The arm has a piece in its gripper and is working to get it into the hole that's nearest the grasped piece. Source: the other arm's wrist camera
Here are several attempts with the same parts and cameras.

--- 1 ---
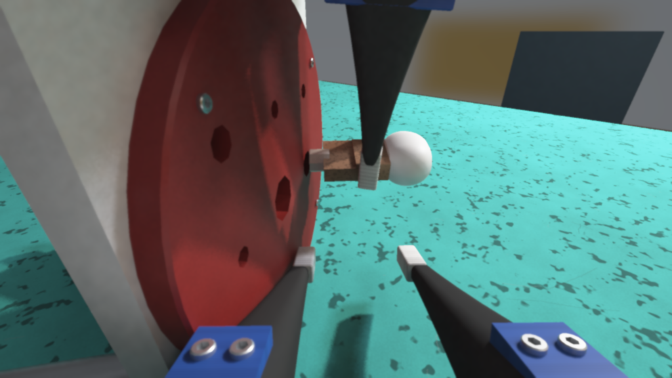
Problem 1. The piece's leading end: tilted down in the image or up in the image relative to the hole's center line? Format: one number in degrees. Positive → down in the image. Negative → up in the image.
6

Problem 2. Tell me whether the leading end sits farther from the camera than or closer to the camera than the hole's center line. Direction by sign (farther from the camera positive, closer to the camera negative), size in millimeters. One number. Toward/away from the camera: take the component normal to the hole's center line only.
-0.6

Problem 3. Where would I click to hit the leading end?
(309, 160)

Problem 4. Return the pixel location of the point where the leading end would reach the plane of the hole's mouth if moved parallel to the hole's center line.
(307, 160)

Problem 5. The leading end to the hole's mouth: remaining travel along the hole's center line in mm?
1.4 mm

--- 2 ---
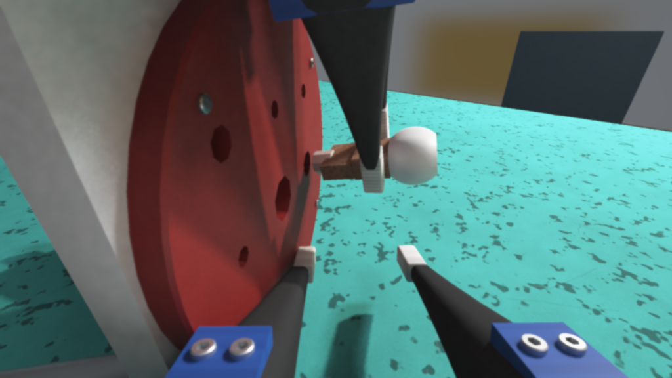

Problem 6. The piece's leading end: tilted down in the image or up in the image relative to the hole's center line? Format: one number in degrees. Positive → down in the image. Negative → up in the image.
8

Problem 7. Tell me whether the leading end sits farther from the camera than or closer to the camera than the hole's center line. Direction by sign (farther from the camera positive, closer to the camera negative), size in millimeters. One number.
2.5

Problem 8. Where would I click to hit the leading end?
(316, 162)

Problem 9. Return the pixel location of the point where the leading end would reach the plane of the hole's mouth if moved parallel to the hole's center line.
(308, 162)

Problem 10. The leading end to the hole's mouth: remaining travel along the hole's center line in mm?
3.9 mm
